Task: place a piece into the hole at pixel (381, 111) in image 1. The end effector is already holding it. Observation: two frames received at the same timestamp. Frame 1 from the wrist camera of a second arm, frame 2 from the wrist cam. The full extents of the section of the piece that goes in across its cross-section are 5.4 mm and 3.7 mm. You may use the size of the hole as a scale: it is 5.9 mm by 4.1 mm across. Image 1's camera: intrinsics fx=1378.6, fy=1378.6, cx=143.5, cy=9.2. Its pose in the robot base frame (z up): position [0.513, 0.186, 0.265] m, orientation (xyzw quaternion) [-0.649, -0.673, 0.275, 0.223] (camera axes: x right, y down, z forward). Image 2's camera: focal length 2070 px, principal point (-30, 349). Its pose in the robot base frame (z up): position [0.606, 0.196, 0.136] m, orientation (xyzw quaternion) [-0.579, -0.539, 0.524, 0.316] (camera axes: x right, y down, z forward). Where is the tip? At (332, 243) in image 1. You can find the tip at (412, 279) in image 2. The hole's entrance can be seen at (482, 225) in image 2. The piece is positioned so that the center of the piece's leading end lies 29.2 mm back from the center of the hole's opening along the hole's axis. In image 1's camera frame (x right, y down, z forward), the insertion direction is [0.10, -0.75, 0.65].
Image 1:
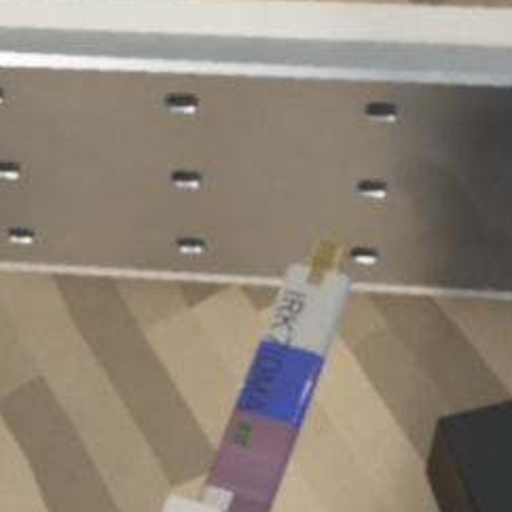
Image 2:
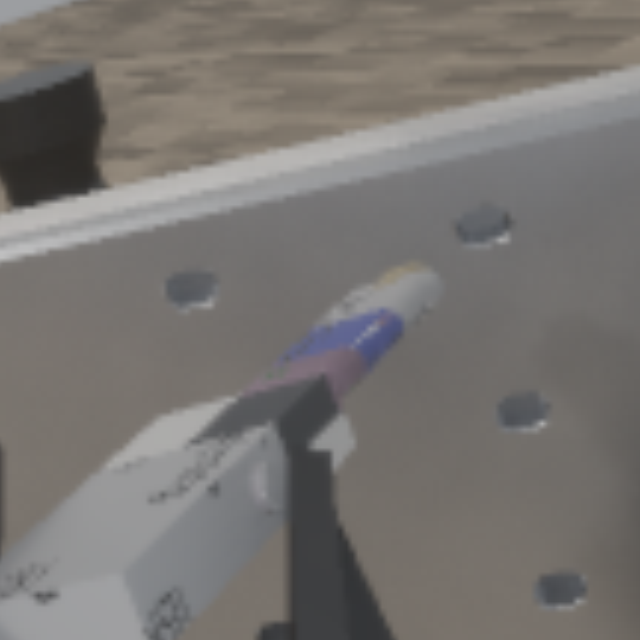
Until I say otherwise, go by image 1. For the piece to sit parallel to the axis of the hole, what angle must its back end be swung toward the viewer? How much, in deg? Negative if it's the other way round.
-5

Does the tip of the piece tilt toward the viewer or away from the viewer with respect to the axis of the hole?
Away

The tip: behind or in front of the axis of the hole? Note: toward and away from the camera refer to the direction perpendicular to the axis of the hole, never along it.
In front

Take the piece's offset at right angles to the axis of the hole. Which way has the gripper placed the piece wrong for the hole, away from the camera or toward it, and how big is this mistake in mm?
Toward the camera, 4.2 mm.

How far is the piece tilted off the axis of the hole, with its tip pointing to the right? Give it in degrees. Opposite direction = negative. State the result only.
+16

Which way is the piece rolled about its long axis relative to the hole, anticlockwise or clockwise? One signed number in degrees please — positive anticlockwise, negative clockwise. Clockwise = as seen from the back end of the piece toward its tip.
+8

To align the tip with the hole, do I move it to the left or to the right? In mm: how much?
8.0 mm right

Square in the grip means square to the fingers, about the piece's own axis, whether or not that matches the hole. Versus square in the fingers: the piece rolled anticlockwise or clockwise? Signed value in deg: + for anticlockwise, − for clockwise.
+23
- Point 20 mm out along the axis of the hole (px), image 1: (383, 209)
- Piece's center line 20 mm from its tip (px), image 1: (293, 348)
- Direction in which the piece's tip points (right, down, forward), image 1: [0.38, -0.67, 0.64]
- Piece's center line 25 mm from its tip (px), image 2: (339, 349)
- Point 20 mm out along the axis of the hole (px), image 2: (494, 272)
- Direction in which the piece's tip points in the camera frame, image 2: [0.45, -0.29, 0.85]
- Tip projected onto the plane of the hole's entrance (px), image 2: (404, 211)
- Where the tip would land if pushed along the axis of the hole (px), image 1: (334, 96)

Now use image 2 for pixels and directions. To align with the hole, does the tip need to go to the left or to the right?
Right

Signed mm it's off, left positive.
8.9 mm
